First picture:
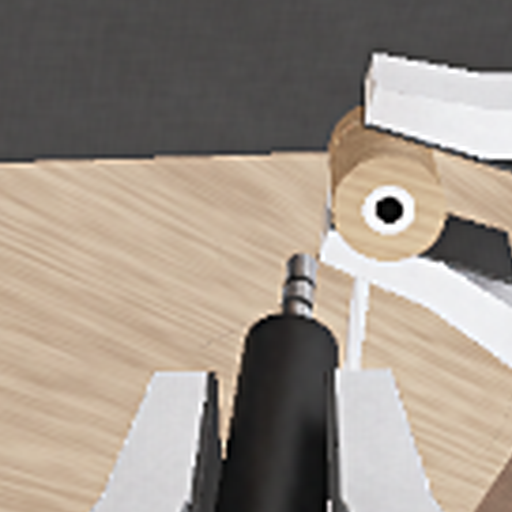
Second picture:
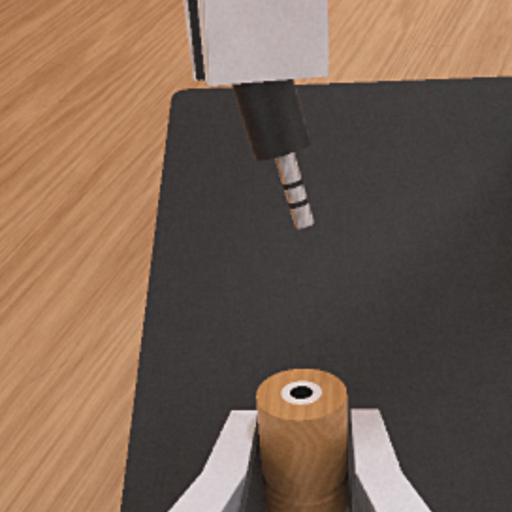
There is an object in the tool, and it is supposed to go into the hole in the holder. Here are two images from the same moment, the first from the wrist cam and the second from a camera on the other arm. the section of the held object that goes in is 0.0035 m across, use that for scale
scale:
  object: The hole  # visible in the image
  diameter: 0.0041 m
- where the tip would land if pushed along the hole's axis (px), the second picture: (310, 355)
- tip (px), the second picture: (305, 227)
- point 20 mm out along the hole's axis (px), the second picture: (296, 284)

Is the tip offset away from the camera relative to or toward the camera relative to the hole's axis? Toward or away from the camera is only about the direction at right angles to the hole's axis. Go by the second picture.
away

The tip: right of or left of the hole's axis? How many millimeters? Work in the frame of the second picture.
right, 2.0 mm

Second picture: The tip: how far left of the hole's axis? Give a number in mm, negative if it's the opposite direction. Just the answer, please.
-2.0
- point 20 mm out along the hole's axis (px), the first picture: (400, 279)
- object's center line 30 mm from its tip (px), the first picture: (275, 473)
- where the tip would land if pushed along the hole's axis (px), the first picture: (303, 175)
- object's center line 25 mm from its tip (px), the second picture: (264, 87)
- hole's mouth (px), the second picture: (301, 392)
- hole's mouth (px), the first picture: (389, 209)
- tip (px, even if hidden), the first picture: (302, 262)
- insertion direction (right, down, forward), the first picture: [0.06, -0.27, 0.96]

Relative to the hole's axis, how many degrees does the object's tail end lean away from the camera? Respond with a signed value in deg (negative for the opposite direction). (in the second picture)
1

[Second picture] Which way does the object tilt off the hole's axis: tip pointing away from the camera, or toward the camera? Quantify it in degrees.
toward, 1°
